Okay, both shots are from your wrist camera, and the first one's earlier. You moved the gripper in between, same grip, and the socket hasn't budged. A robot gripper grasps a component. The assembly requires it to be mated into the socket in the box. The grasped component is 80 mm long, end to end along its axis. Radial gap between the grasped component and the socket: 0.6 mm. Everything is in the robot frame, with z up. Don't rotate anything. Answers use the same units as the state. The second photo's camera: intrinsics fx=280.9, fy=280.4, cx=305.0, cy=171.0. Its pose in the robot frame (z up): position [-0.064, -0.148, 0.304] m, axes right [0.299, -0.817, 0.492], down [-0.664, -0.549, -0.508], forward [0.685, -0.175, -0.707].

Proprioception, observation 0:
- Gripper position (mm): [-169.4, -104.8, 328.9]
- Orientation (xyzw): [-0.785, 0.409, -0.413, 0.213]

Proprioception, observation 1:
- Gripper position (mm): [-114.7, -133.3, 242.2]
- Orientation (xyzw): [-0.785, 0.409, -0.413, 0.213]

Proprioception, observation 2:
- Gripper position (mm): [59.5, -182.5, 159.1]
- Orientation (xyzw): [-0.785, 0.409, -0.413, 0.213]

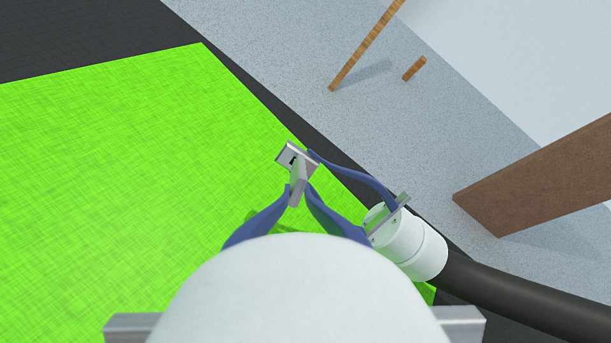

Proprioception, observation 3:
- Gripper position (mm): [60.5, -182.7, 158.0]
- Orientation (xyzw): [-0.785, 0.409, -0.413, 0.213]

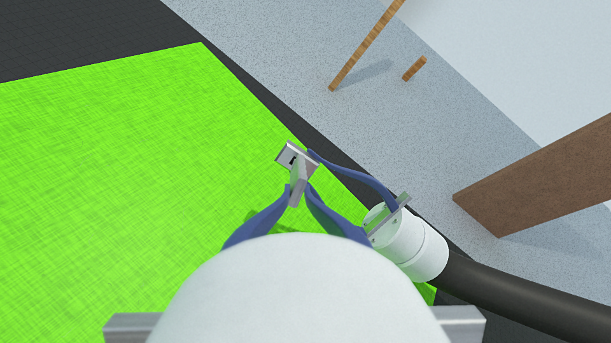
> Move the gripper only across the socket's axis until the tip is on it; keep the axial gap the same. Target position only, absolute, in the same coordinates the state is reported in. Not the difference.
[58.7, -182.2, 154.6]

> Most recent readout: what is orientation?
[-0.785, 0.409, -0.413, 0.213]

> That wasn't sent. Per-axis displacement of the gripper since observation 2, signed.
[1.0, -0.2, -1.1]
